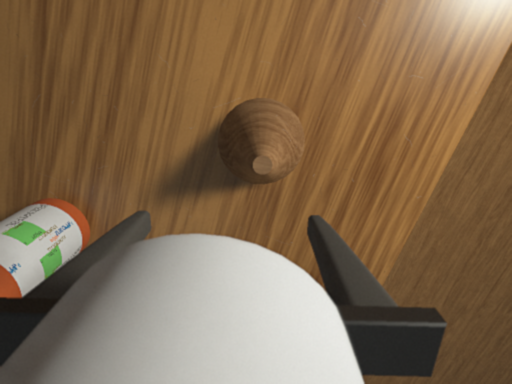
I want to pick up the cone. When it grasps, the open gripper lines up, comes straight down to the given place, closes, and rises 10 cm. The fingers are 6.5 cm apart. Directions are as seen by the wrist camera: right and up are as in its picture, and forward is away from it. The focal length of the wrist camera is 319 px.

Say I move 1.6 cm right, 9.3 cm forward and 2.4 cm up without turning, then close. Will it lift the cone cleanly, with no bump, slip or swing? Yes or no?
No
